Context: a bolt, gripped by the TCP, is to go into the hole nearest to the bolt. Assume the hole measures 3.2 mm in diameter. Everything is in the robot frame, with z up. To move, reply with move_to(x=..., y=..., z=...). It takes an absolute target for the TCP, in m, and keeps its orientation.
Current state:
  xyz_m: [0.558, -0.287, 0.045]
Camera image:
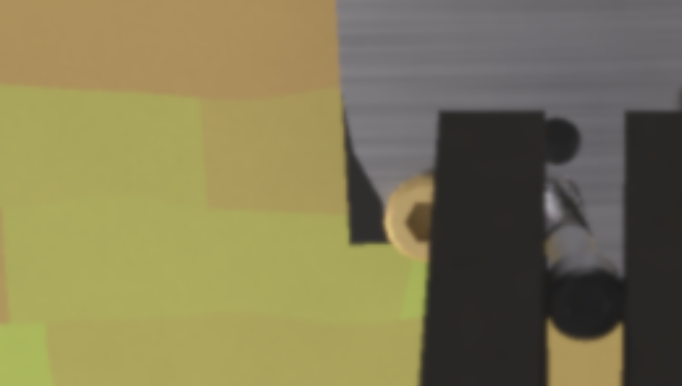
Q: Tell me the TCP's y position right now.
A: -0.287

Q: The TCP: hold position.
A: move_to(x=0.558, y=-0.287, z=0.045)
